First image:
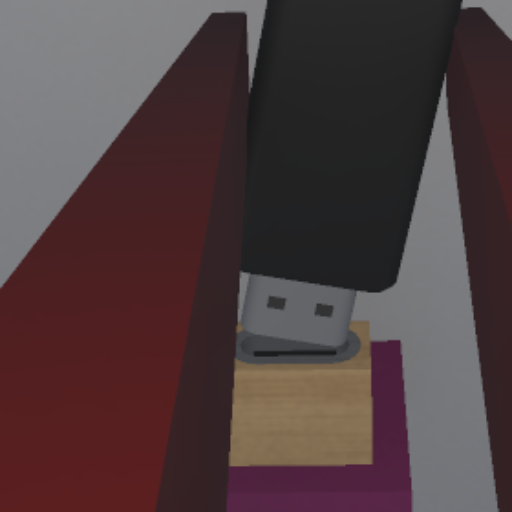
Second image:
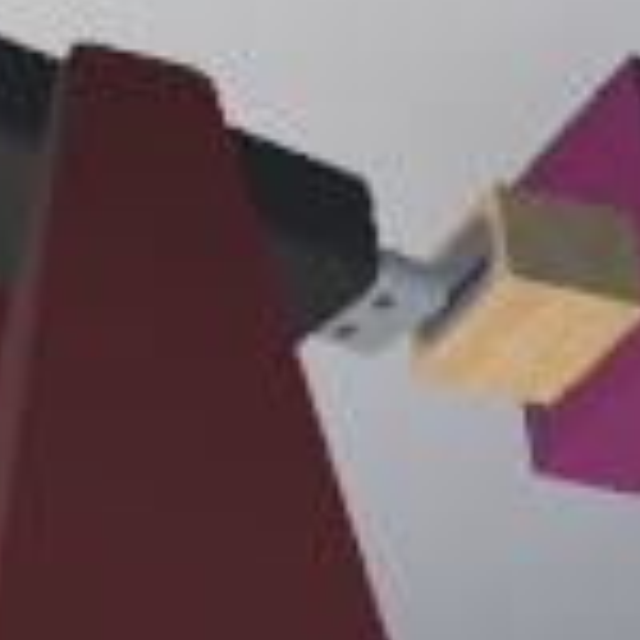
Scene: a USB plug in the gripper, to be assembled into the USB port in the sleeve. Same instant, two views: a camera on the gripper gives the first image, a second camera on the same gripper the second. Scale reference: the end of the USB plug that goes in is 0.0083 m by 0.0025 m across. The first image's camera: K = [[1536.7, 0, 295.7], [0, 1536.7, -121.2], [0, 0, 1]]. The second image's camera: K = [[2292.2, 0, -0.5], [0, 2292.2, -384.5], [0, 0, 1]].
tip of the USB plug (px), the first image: [292, 332]
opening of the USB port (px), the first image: [294, 345]
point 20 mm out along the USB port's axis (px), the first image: [287, 122]
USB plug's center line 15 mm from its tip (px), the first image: [328, 164]
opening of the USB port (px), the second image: [454, 280]
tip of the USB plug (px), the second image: [408, 314]
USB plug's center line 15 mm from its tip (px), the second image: [194, 235]
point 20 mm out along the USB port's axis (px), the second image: [141, 209]
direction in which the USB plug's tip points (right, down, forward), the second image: [0.85, 0.40, 0.34]
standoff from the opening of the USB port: 3.4 mm
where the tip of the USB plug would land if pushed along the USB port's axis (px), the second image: [460, 325]
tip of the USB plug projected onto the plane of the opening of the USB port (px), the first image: [294, 369]

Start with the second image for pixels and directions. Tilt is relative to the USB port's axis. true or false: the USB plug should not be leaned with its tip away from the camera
true

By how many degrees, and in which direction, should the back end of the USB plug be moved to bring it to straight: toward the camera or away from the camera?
10°, away from the camera

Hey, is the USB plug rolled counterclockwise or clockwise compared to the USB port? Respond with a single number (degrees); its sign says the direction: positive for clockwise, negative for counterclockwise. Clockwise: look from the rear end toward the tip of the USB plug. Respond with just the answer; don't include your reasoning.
0

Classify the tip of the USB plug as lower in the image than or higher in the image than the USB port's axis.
lower

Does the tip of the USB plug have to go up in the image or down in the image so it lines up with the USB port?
up

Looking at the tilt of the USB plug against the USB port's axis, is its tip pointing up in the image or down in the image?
down

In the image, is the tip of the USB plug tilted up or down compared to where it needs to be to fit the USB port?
down

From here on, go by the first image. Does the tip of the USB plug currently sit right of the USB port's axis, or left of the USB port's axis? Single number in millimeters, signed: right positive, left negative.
-0.1

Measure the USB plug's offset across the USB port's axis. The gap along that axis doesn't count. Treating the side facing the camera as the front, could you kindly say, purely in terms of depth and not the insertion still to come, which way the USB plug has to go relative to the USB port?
Toward the back

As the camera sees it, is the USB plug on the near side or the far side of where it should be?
the near side
